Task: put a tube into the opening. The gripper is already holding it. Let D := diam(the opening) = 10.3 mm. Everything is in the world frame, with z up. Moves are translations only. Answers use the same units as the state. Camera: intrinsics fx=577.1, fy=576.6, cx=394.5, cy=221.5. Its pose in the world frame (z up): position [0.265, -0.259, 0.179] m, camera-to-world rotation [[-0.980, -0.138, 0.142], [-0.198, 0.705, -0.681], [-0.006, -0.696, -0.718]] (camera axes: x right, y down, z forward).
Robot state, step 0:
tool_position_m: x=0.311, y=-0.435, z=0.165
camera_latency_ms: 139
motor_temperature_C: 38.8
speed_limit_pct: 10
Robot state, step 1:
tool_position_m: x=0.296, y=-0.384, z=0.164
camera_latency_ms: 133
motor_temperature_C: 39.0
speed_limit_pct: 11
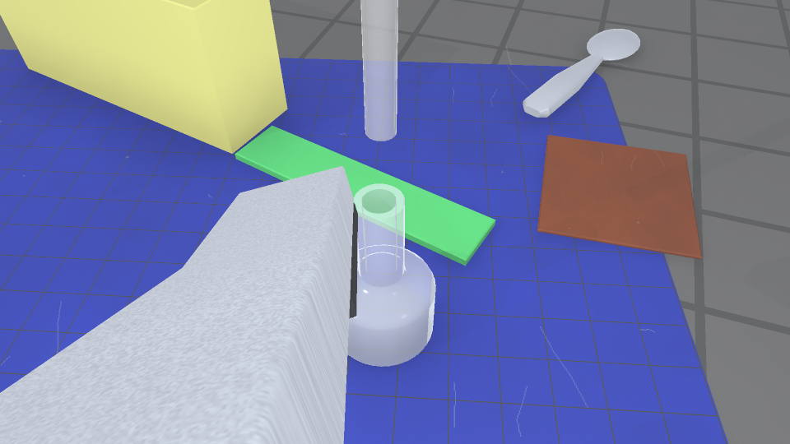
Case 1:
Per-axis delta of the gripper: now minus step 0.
x=-0.015, y=0.051, z=-0.001
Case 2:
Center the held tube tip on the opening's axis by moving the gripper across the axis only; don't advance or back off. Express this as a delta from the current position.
x=0.000, y=0.006, z=0.000
